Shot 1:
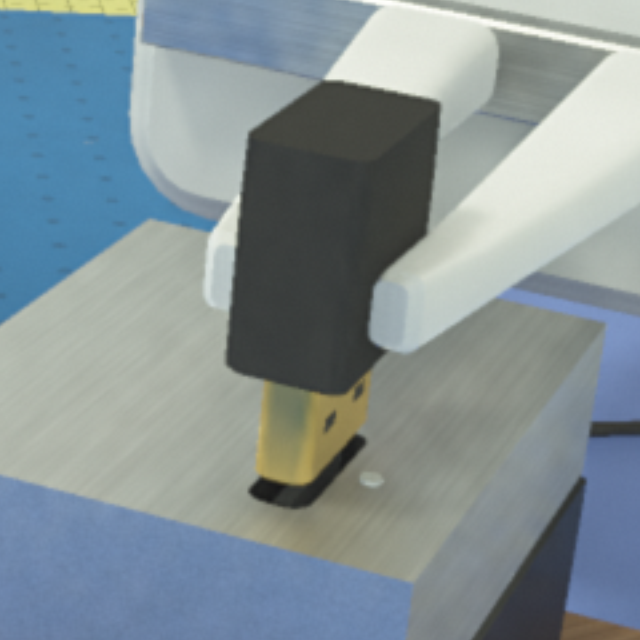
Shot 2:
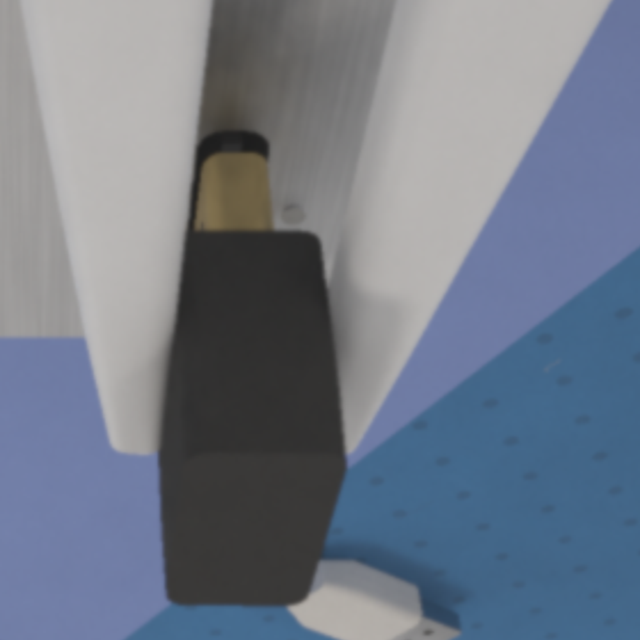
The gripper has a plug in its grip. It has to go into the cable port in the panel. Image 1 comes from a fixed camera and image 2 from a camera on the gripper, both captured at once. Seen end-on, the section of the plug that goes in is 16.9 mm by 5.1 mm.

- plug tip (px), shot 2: [225, 228]
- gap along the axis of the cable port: 1.9 mm

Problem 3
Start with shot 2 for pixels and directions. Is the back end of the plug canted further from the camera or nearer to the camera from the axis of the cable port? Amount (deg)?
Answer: 0°

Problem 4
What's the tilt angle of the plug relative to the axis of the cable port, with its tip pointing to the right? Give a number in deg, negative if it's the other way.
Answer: 0
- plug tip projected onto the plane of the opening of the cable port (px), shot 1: [309, 465]
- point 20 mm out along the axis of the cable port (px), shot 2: [240, 405]
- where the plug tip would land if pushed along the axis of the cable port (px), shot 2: [224, 212]
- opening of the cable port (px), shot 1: [309, 465]
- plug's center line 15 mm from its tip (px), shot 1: [329, 286]
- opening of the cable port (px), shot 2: [224, 212]
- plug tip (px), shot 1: [311, 446]
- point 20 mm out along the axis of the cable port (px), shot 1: [332, 252]
